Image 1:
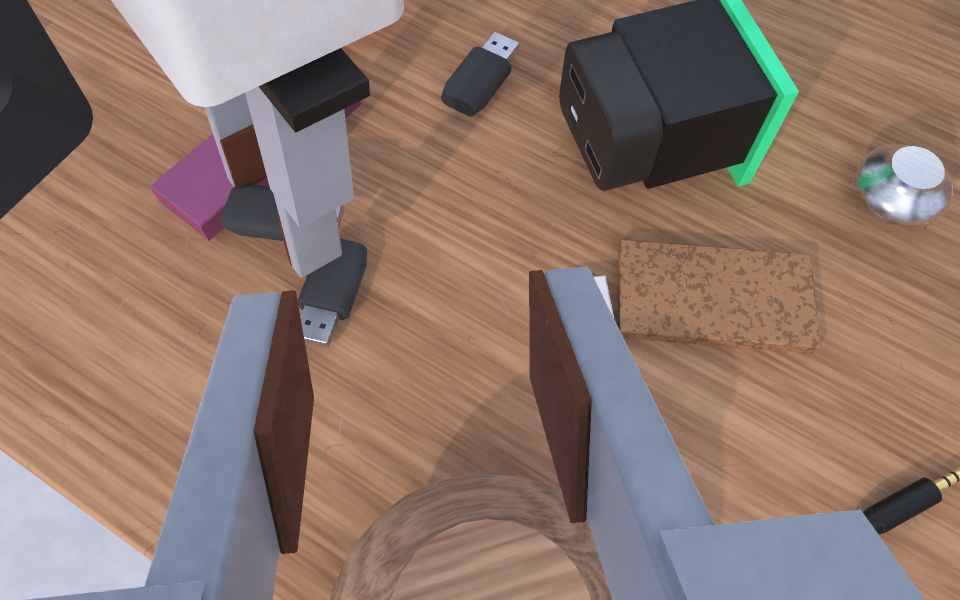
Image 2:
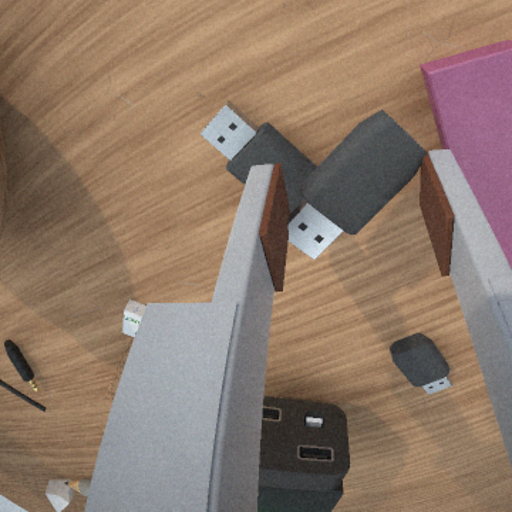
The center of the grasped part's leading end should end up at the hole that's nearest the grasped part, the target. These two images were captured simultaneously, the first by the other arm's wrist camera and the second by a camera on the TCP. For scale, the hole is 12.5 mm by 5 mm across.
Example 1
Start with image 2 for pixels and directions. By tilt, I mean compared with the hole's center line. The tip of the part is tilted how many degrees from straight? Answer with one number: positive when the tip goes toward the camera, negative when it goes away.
+9°
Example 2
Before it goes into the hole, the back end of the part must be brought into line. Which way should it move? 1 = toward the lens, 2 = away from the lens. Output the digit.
1
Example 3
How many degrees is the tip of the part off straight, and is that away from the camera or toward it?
9°, toward the camera
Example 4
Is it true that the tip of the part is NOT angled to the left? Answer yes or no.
no
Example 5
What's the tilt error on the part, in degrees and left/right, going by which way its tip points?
29° left
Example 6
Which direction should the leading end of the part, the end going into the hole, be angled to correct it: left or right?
right
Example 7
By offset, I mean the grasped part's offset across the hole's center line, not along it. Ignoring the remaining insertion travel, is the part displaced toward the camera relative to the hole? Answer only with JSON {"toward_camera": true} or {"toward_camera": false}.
{"toward_camera": true}
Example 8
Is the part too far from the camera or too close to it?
Too close to the camera, by 3.9 mm.
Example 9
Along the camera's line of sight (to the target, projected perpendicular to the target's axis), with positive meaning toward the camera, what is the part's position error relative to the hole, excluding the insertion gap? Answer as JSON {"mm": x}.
{"mm": 3.9}
